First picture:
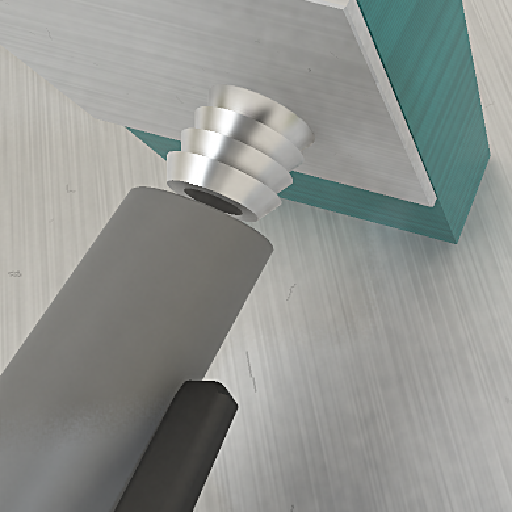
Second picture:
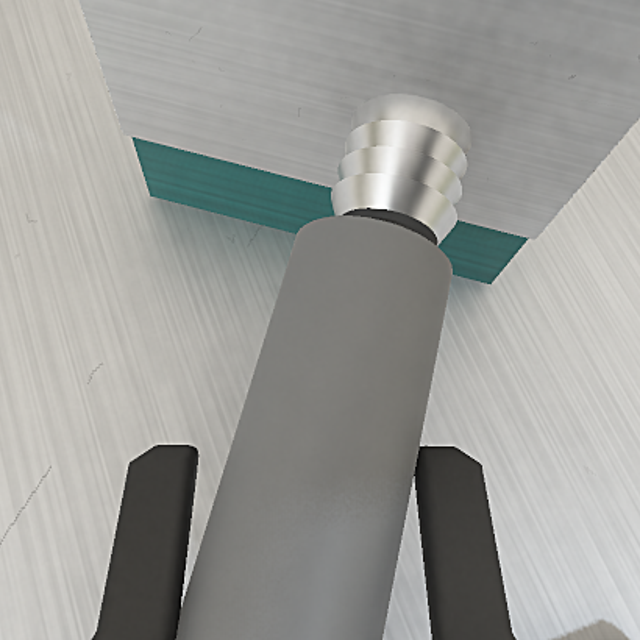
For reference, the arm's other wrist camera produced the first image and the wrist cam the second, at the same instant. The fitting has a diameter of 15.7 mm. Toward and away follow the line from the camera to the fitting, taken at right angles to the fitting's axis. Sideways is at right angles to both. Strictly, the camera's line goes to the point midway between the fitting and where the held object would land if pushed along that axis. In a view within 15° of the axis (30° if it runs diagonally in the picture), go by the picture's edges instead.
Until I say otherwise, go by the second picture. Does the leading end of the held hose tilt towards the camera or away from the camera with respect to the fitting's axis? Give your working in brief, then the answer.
Leading end at [372, 256]
30 mm back along its center line: [309, 510]
If it were straight, that would be at [311, 511]
The difference has a component of 0.6 px towards the camera
At about 0.73 px/mm, that's 0.6 / 0.73 = 0.8 mm
Its tail end leans asin(0.8 / 30) = 2° that way, so its leading end points away from the camera
Final answer: Away
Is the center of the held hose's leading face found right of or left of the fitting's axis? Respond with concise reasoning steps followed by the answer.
Leading end at [372, 256], fitting at [386, 234]
Gap along the axis ≈ 2.5 mm
Pushed straight on, it lands at [377, 239]
Its miss has a component of 8.3 px left
Scale that way ≈ 8.25 px/mm
Offset = 8.3 / 8.25 = 1.0 mm
Final answer: Left
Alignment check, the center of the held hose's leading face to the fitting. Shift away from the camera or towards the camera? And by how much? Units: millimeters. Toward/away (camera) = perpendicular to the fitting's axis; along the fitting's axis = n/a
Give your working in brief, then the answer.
The second picture: leading end at [372, 256], fitting at [386, 234]
The first picture: leading end at [206, 221], fitting at [213, 202]
Let g be the gap along the axis, d the offset away from the second picture's camera, and s the offset to the right in the second picture
s ≈ -1.0 mm
In the second picture it looks 3.1 mm out along the axis: 0.89 g + 0.45 d = 3.1
In the first picture it looks 0.4 mm across the axis (right is positive): 0.62 d + 0.78 s = 0.4
Solving: g = 2.5 mm, d = 1.9 mm
Final answer: 1.9 mm towards
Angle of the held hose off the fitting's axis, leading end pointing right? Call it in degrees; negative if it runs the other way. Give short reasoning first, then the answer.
Leading end at [372, 256]
30 mm back along its center line: [309, 510]
If it were straight, that would be at [311, 511]
The difference has a component of 2.4 px left
At about 9.69 px/mm, that's 2.4 / 9.69 = 0.2 mm
Its tail end leans asin(0.2 / 30) = 0° that way
Final answer: 0
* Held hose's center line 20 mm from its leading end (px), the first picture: [123, 355]
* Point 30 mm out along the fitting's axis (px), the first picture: [89, 415]
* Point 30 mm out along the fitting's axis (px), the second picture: [327, 488]
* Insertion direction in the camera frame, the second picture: [0.25, -0.88, 0.41]
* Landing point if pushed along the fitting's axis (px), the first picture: [214, 206]
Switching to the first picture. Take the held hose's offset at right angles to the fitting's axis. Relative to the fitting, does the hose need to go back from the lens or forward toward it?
Forward toward the lens, 2.1 mm.
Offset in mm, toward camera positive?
-2.1 mm
